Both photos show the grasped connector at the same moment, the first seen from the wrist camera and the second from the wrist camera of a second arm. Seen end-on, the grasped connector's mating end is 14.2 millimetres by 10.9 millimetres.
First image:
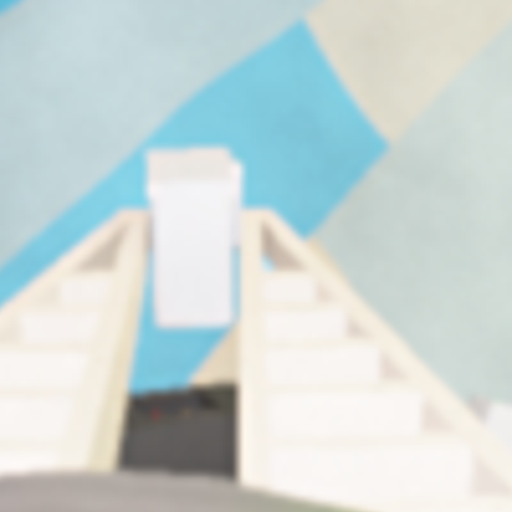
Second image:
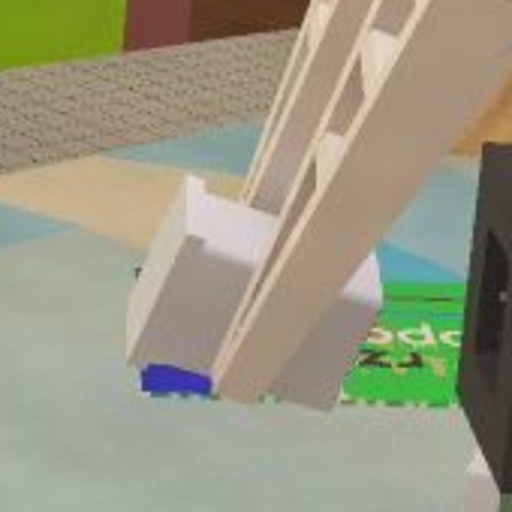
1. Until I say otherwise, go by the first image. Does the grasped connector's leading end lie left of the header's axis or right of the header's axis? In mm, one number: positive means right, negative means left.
3.6
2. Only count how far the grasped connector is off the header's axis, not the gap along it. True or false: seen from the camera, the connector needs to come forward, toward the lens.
True
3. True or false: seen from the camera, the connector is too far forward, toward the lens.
False
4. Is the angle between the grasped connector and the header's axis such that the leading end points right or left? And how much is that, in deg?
left, 2.4 deg
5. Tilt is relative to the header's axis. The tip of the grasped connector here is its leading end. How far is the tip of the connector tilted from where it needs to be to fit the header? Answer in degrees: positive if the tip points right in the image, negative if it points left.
-2.4°
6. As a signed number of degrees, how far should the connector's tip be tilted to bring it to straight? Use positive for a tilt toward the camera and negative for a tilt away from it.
+16.8°
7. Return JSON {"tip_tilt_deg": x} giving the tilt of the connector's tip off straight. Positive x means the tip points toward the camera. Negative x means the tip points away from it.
{"tip_tilt_deg": -16.8}
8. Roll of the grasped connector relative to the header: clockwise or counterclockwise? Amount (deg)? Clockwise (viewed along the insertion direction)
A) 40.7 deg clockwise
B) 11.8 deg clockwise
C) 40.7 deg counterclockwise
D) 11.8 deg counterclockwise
B
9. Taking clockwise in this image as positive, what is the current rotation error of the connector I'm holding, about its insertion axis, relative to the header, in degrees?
+11.8°
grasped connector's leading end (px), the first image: x=193, y=307
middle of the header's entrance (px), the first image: x=175, y=403
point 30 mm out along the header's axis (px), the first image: x=158, y=188
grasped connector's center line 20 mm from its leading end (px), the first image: x=189, y=172
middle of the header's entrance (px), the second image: x=491, y=311
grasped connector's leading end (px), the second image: x=352, y=331
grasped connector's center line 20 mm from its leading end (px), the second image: x=165, y=270
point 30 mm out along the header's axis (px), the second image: x=186, y=301
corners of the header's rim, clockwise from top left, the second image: x=488, y=223, x=510, y=262, x=494, y=402, x=473, y=357
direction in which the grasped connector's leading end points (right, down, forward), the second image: [0.90, 0.34, 0.28]
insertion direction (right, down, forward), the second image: [0.98, 0.06, 0.21]
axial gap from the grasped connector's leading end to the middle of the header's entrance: 12.8 mm
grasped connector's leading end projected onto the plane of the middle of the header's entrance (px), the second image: x=477, y=334
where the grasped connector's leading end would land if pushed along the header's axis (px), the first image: x=200, y=395
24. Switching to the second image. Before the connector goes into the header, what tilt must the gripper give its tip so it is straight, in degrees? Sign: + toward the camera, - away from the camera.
+7.4°
